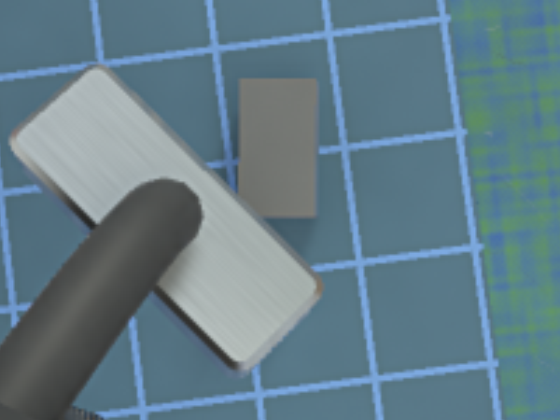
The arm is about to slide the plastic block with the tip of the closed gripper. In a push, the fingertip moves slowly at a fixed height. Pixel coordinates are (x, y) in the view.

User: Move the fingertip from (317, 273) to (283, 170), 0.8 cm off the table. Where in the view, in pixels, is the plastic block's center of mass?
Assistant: (279, 149)

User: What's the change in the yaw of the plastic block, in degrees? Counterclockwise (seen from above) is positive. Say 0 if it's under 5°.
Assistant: 0
